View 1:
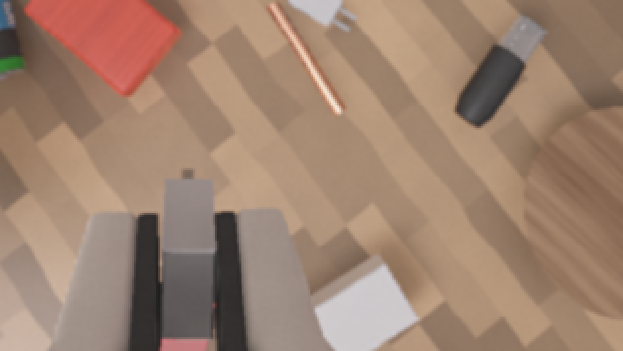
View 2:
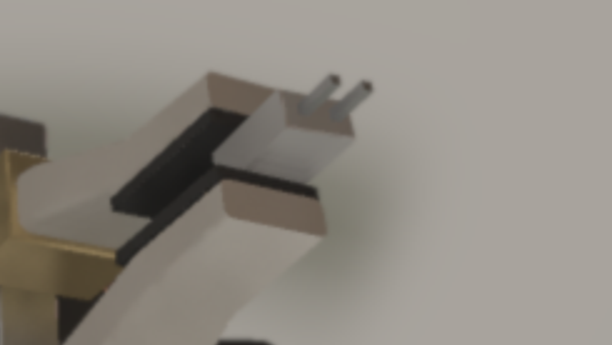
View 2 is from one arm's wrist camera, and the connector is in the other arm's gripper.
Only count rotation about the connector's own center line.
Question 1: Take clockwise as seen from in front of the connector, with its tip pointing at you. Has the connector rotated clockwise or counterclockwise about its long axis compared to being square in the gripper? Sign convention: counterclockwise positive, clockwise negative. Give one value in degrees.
2.3
